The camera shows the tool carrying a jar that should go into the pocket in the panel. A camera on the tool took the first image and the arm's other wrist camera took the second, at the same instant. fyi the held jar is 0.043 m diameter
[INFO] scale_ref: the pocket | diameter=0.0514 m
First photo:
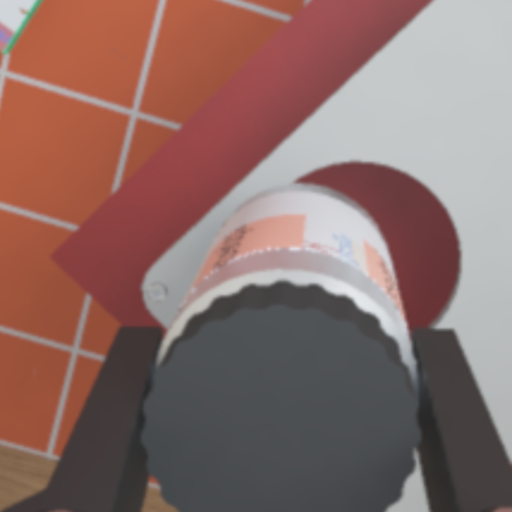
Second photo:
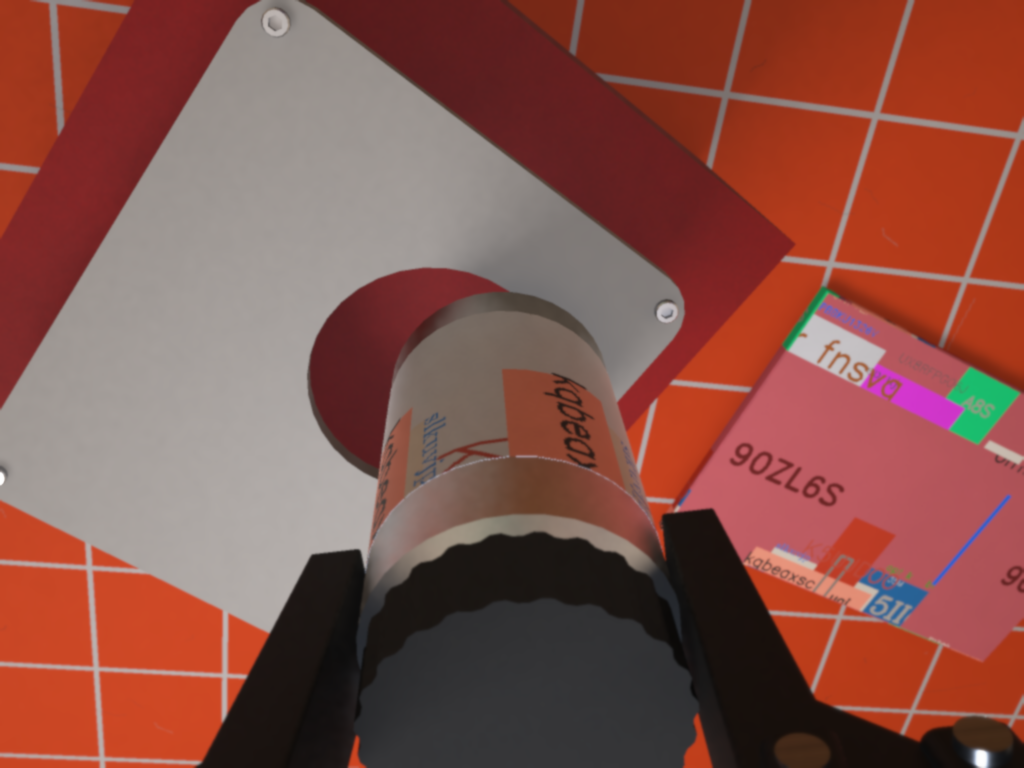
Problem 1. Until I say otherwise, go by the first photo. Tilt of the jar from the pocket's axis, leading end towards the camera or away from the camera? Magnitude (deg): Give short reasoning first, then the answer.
Leading end at (300, 270)
50 mm back along its center line: (291, 345)
If it were straight, that would be at (283, 350)
The difference has a component of 5.7 px towards the camera
At about 4.98 px/mm, that's 5.7 / 4.98 = 1.1 mm
Its back end leans asin(1.1 / 50) = 1° that way, so its leading end points away from the camera
Answer: 1° away
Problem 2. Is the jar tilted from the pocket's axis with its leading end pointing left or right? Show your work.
Leading end at (300, 270)
50 mm back along its center line: (291, 345)
If it were straight, that would be at (283, 350)
The difference has a component of 7.5 px right
At about 5.38 px/mm, that's 7.5 / 5.38 = 1.4 mm
Its back end leans asin(1.4 / 50) = 2° that way, so its leading end points left
Answer: Left
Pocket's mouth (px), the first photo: (357, 263)
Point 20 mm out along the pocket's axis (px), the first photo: (356, 289)
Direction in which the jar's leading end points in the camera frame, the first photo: [-0.01, -0.26, 0.97]
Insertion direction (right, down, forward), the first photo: [0.02, -0.28, 0.96]
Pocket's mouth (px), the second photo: (433, 385)
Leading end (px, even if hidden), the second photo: (500, 387)
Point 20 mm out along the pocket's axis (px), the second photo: (433, 433)
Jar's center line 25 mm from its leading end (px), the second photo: (505, 453)
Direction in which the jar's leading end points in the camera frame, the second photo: [-0.05, -0.46, 0.88]
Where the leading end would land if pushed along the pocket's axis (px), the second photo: (498, 374)
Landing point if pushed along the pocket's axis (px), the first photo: (301, 262)
